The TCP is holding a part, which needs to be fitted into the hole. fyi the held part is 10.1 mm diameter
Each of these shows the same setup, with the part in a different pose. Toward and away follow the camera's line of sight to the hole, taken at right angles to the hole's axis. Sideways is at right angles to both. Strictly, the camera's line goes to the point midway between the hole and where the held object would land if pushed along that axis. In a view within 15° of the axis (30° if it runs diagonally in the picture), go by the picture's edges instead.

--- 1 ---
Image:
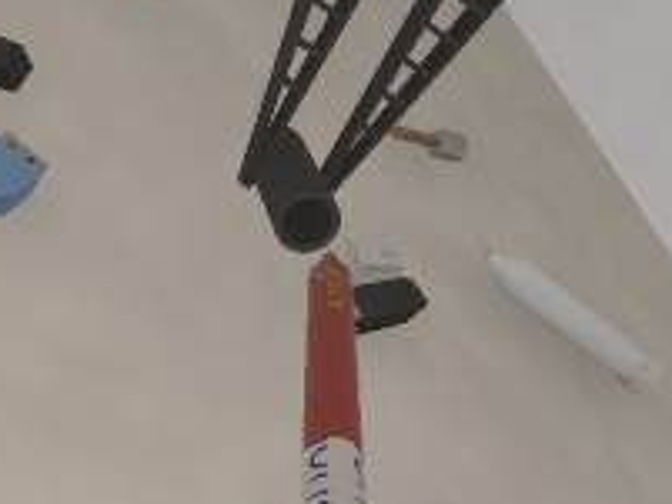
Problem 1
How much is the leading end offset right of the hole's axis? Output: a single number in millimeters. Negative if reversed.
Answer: 1.9

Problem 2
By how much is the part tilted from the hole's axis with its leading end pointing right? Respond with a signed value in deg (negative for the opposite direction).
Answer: 9
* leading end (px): (329, 251)
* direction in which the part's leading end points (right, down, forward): [0.00, -0.57, 0.82]

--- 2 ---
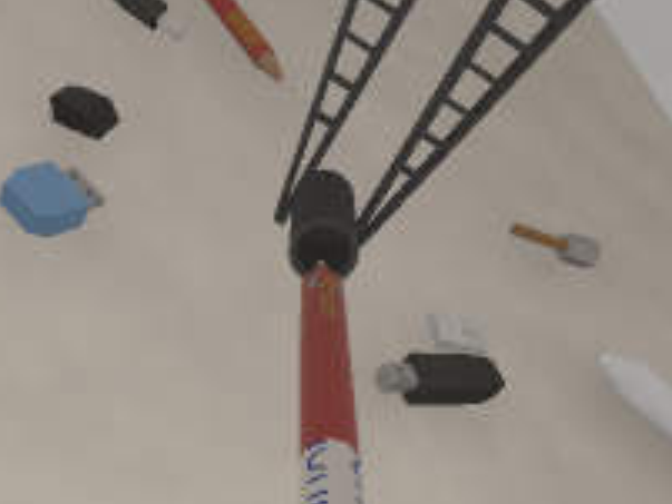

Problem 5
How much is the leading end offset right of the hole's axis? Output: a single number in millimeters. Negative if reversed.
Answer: -0.7

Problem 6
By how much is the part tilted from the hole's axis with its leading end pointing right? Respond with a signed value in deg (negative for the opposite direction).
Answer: -1
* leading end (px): (320, 262)
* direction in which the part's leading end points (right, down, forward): [-0.02, -0.54, 0.84]

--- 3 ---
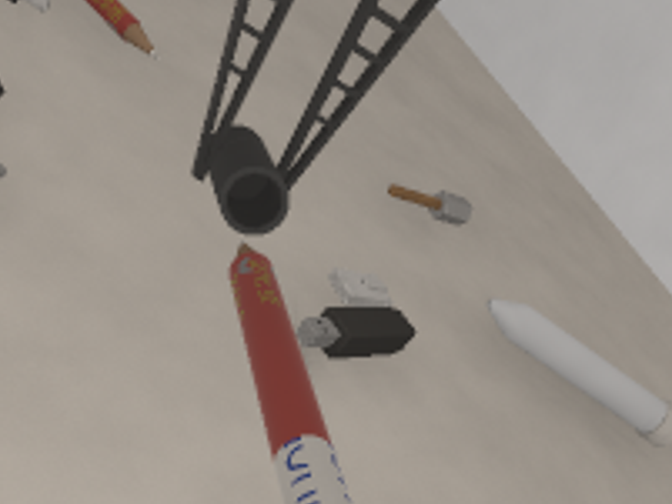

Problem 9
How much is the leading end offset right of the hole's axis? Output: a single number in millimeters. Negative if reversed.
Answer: -6.5

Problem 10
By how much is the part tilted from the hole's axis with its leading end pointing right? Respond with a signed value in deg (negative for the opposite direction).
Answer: 1
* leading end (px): (242, 242)
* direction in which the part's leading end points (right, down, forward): [-0.19, -0.58, 0.79]

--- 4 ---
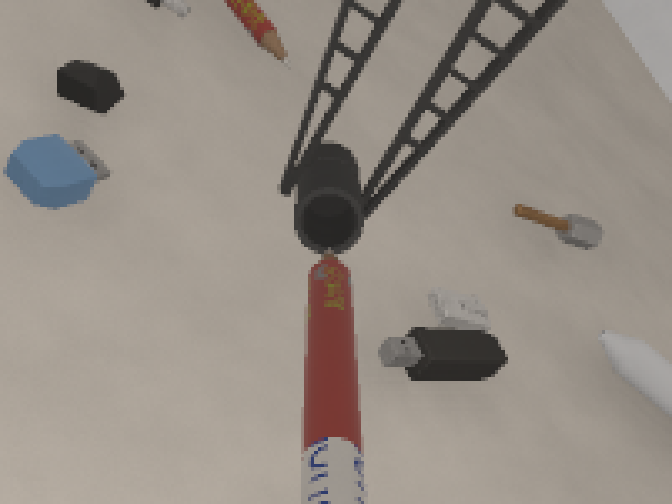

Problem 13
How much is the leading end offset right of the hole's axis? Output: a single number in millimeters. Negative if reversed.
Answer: -0.1

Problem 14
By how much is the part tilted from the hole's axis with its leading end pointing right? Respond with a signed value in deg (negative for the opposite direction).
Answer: 0
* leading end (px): (329, 251)
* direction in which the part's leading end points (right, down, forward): [0.00, -0.57, 0.82]

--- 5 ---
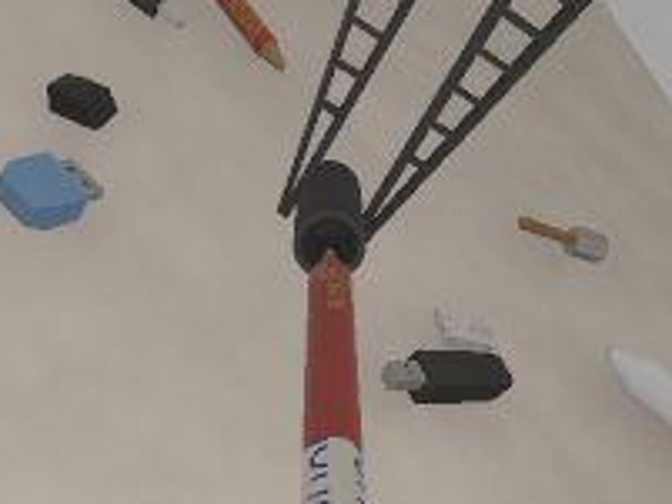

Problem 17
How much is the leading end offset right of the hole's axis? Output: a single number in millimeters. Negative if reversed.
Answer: 0.0

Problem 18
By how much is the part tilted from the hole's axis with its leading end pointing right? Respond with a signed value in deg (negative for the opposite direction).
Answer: 0
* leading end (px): (329, 251)
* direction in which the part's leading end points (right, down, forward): [0.00, -0.57, 0.82]

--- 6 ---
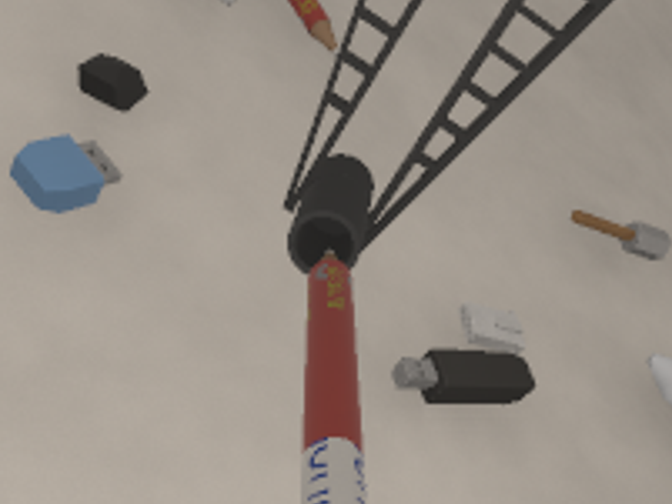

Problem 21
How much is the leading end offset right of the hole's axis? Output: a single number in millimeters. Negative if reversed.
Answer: 1.7

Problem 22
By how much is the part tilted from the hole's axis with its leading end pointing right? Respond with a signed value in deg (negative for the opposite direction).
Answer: -6
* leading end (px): (329, 251)
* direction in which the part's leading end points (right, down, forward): [0.00, -0.57, 0.82]

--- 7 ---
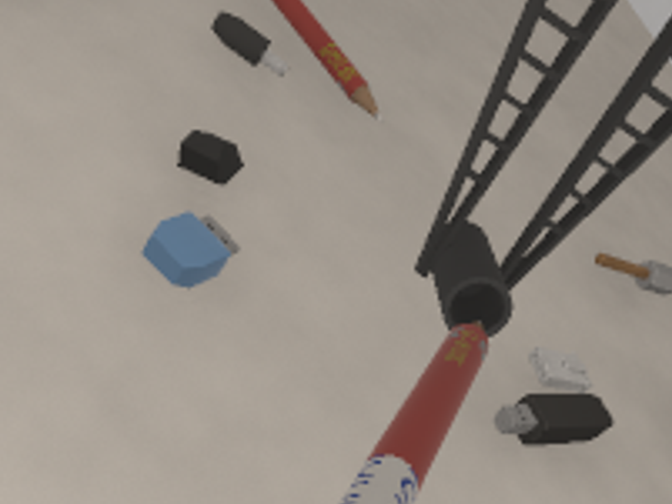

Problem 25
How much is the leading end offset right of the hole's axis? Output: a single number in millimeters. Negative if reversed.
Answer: -0.6

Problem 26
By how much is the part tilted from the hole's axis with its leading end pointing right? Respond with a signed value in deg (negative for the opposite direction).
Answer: 14
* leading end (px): (479, 323)
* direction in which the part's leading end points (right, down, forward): [0.31, -0.41, 0.86]

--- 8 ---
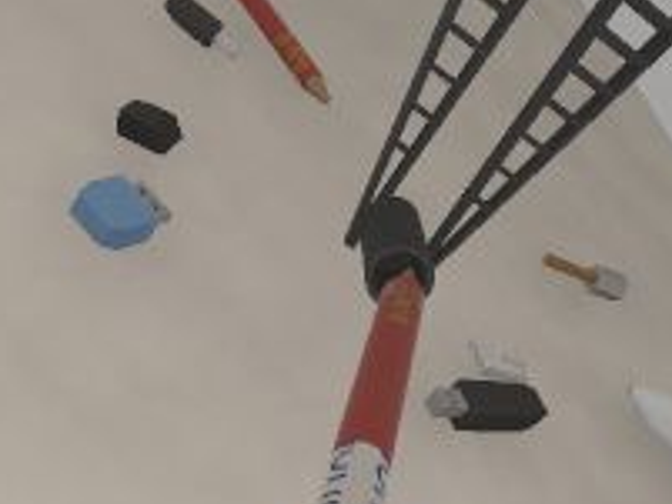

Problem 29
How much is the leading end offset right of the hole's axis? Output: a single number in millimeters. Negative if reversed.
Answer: 2.9

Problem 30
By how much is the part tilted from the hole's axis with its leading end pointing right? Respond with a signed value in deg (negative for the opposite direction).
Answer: 10
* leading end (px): (409, 270)
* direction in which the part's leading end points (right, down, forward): [0.17, -0.53, 0.83]
